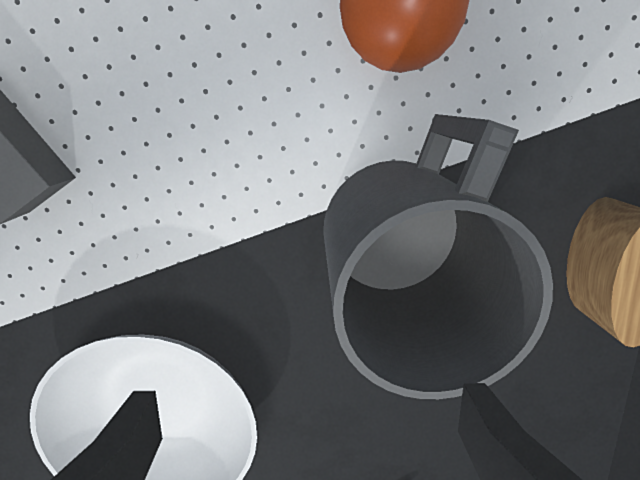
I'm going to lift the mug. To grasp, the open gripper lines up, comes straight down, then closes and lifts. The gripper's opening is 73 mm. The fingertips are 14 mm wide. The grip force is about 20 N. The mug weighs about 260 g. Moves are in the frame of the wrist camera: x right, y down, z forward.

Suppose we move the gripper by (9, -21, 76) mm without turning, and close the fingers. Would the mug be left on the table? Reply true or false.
false

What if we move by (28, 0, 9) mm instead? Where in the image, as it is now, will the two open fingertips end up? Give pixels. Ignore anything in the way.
(278, 400) and (552, 394)

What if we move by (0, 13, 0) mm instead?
(159, 470) and (460, 462)

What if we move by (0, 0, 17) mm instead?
(182, 389) and (440, 384)

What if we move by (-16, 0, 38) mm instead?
(153, 367) and (373, 363)
